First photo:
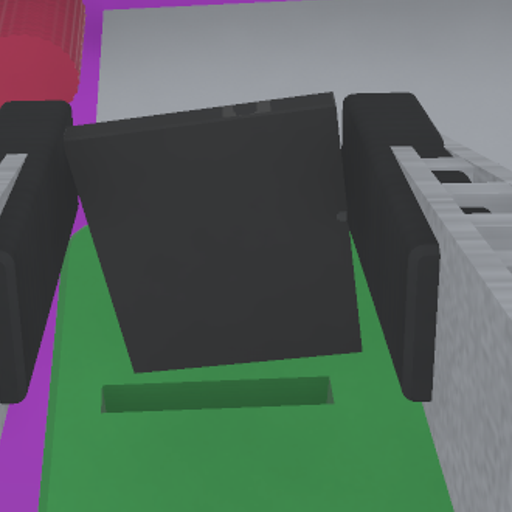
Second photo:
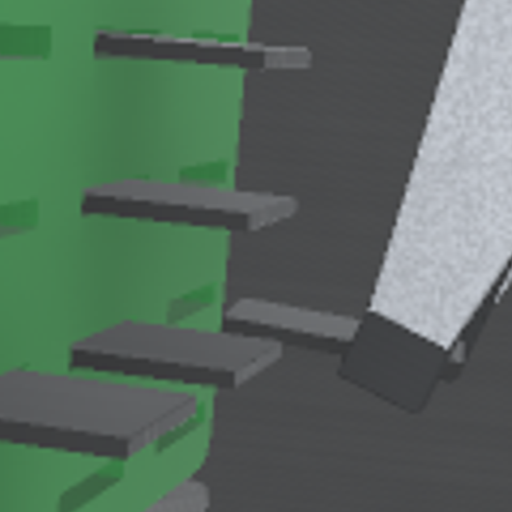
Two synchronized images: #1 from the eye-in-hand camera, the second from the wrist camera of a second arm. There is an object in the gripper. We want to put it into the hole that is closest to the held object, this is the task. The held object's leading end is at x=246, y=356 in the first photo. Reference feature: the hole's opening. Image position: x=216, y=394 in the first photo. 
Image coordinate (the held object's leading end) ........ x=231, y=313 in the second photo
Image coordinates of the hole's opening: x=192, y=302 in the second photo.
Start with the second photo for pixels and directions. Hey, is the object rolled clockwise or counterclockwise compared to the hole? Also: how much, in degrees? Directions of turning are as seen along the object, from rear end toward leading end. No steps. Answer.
2° clockwise
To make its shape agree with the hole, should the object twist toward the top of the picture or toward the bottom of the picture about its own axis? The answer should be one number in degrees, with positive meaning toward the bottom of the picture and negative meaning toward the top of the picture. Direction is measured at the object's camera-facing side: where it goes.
2
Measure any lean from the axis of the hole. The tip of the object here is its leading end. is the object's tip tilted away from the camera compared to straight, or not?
no
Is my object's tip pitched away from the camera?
No.
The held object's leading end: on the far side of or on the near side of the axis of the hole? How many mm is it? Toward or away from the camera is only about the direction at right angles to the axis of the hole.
3.2 mm to the near side
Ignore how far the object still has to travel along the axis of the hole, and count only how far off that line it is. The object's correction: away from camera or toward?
Away from the camera.
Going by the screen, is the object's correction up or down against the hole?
The correction is up on the screen.
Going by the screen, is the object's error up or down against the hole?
The error is down on the screen.
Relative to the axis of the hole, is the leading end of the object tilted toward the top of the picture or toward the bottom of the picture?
Up
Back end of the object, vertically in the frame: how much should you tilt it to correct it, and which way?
4°, up
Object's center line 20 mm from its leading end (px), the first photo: x=217, y=216
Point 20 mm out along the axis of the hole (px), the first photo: x=213, y=276
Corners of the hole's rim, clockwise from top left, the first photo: x=102, y=385, x=329, y=376, x=334, y=403, x=100, y=413
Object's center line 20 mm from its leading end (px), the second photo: x=374, y=341
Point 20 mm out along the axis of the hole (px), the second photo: x=332, y=321
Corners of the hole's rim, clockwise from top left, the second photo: x=168, y=301, x=216, y=280, x=214, y=303, x=166, y=326
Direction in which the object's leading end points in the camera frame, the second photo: [-0.98, -0.19, 0.10]
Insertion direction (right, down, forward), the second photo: [-0.96, -0.13, 0.25]
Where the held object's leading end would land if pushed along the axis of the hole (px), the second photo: x=186, y=307
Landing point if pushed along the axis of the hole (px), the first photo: x=246, y=391
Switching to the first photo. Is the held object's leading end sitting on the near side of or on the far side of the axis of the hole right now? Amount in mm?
0.5 mm to the far side
